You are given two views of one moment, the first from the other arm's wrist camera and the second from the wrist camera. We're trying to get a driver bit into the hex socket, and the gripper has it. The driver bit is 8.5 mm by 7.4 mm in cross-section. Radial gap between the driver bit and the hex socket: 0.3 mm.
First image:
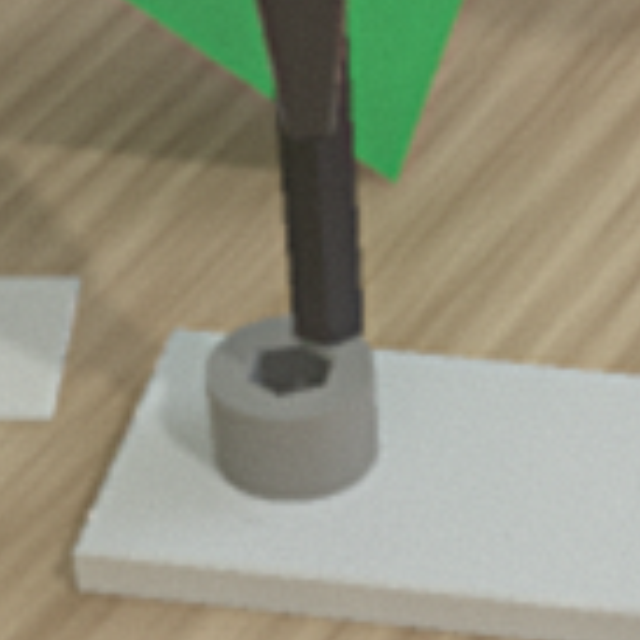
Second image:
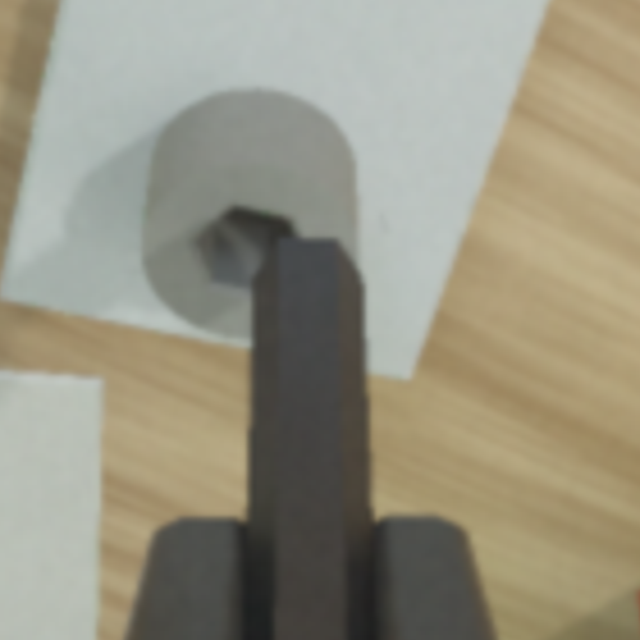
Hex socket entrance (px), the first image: [289, 366]
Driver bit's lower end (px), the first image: [328, 326]
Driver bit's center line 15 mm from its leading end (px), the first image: [320, 205]
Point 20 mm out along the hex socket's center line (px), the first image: [275, 209]
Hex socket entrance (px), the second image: [249, 254]
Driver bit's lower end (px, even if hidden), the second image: [308, 272]
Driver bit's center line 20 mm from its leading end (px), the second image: [309, 444]
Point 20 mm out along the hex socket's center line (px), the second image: [243, 415]
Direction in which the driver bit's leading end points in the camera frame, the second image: [-0.01, -0.59, 0.81]
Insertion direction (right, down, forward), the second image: [-0.01, -0.60, 0.80]
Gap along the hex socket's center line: 8 mm
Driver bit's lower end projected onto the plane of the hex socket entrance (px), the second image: [308, 208]
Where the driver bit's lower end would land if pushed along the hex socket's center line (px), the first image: [333, 392]
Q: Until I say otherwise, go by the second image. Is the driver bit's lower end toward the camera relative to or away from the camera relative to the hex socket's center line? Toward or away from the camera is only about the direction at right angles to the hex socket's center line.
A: Toward
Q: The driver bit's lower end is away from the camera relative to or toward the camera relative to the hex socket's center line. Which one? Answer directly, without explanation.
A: Toward
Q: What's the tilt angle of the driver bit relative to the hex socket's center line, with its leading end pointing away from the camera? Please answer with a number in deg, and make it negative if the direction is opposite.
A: 0
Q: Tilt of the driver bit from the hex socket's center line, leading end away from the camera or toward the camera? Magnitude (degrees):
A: 0°
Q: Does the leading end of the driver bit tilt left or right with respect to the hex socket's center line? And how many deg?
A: 0°
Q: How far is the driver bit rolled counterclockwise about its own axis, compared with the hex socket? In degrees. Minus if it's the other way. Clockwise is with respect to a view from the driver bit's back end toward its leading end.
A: 15
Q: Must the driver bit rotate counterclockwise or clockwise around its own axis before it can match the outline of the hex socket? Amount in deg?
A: 15° clockwise
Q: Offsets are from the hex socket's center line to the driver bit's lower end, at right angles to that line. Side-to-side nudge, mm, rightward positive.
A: -5 mm
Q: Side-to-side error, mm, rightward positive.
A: 5 mm
